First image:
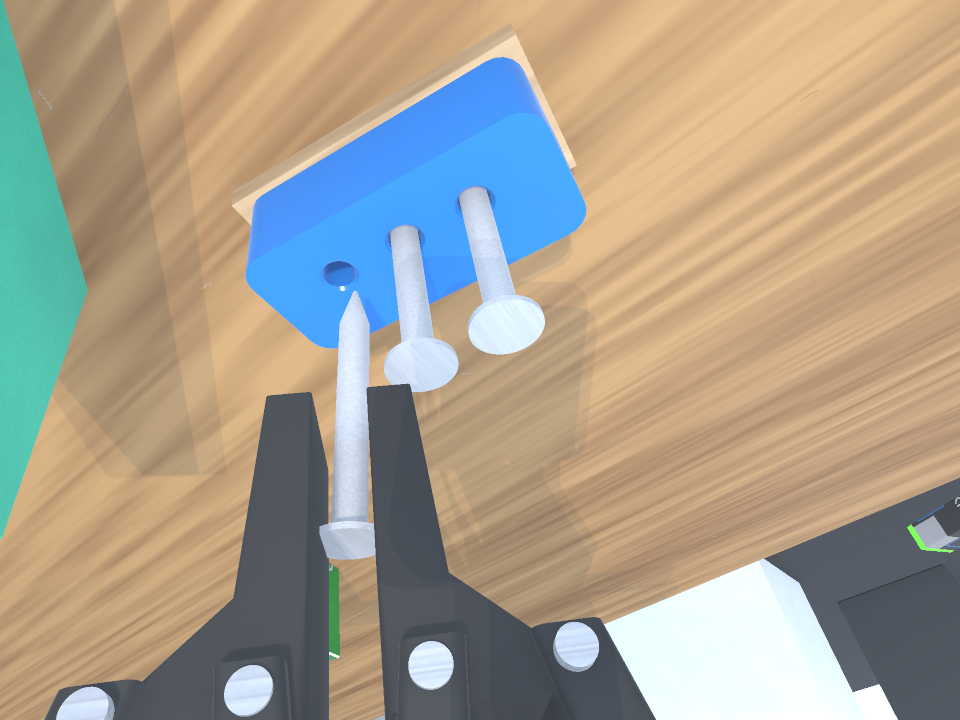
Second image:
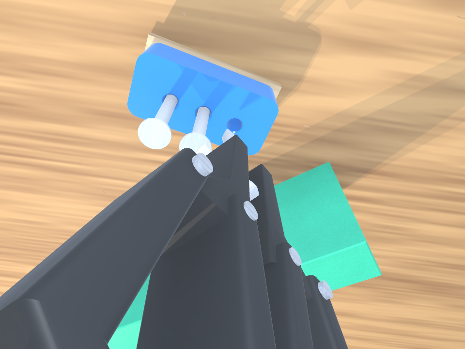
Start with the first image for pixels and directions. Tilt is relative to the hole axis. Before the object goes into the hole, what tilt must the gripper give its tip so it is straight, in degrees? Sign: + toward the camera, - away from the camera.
-5°
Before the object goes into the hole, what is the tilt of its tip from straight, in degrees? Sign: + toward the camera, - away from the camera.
+5°
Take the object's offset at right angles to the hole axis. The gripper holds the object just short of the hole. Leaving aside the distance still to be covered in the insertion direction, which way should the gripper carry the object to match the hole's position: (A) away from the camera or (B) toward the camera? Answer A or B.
A
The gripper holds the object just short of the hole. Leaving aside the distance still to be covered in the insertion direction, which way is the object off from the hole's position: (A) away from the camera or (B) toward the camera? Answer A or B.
B
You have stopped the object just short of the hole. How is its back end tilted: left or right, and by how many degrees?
Left, 3°
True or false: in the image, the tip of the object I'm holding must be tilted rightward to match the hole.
False
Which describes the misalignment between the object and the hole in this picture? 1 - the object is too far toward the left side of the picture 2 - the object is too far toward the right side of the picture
2
